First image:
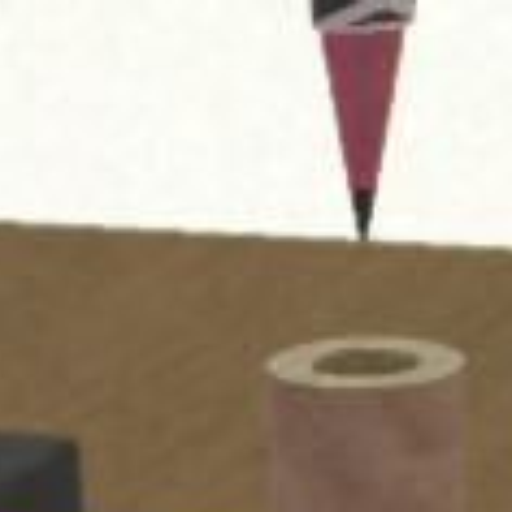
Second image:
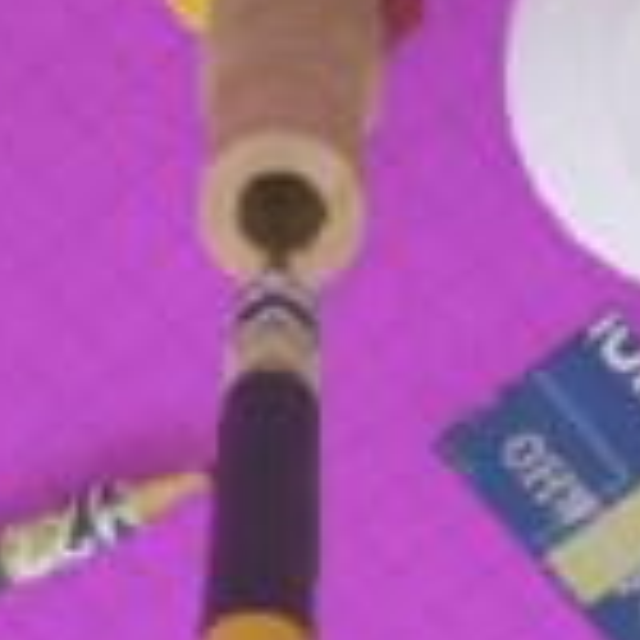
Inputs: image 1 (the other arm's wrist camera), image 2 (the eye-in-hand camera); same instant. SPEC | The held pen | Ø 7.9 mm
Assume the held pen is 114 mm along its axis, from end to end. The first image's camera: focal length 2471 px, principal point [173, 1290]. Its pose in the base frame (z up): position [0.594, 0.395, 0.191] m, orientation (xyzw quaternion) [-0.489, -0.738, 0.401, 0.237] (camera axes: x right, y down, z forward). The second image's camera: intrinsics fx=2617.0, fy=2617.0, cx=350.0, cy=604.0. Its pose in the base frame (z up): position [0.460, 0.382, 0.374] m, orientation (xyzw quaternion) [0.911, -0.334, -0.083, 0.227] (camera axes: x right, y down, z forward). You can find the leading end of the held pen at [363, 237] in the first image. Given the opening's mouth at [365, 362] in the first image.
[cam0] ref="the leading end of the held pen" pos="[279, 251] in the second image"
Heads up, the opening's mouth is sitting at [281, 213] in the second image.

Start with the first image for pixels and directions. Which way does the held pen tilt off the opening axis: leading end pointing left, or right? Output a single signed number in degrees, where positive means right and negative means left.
0
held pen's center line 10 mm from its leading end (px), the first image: [362, 97]
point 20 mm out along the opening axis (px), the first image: [365, 88]
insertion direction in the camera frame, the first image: [0.04, 0.82, 0.57]
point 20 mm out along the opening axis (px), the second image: [275, 291]
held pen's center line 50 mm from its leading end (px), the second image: [266, 490]
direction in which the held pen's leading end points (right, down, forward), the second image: [0.00, -0.47, 0.88]
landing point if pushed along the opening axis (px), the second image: [281, 216]
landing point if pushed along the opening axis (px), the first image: [363, 361]
